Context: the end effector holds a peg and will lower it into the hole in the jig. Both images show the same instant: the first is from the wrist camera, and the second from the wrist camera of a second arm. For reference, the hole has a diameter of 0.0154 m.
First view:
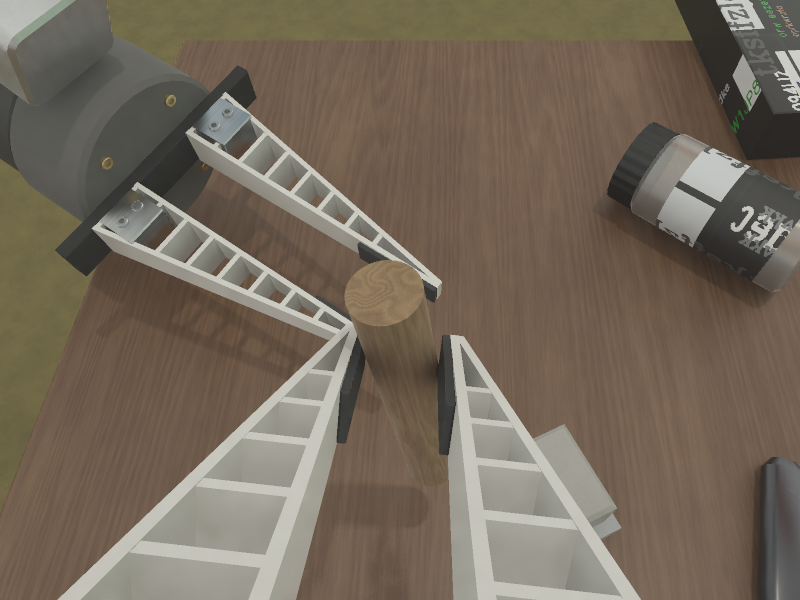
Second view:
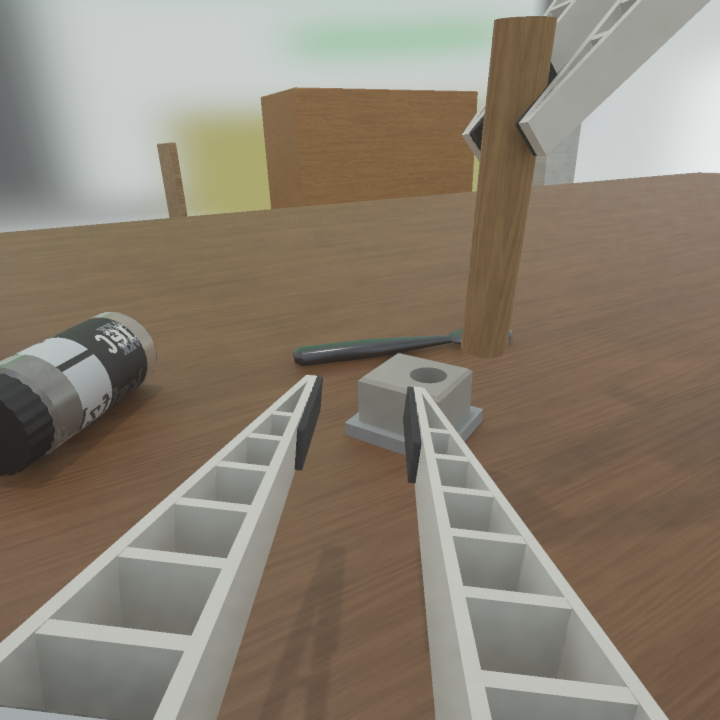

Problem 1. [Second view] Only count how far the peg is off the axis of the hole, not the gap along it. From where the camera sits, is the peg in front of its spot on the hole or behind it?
in front
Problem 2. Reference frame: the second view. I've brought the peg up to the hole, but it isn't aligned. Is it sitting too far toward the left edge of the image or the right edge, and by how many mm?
The right edge, 19.5 mm
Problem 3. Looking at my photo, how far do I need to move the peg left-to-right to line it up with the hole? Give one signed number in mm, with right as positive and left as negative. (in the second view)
-19.5 mm
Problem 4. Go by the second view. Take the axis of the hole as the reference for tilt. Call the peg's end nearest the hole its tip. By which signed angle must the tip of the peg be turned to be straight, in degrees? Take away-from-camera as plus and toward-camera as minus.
-6°
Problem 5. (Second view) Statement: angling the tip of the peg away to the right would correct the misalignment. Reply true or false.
true
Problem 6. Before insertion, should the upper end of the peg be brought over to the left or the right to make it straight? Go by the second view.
left
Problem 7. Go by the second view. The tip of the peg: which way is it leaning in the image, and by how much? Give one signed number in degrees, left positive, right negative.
2°
